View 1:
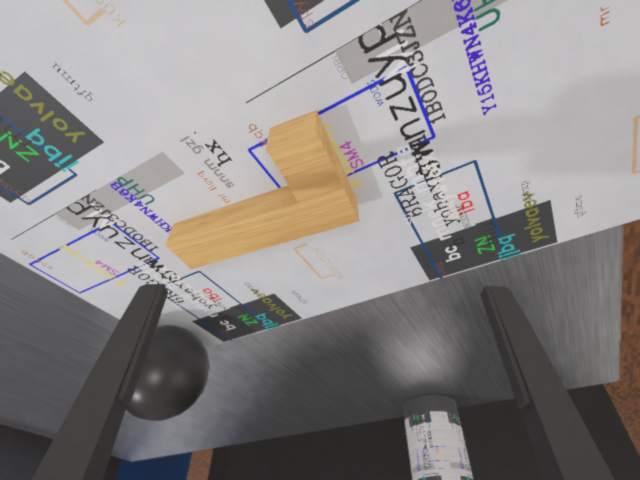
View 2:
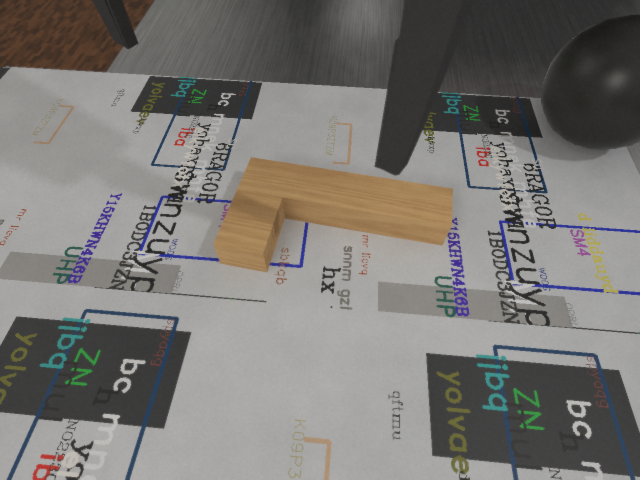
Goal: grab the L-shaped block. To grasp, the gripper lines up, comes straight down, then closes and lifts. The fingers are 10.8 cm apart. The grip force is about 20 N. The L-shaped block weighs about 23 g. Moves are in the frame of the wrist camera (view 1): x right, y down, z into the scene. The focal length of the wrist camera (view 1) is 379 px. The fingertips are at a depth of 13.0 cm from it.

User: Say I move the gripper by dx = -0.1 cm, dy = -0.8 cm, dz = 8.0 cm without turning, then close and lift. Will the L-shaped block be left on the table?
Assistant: Yes

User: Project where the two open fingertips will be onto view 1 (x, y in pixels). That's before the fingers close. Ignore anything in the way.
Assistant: (223, 254) and (418, 255)

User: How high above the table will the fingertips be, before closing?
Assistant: 0.2 cm
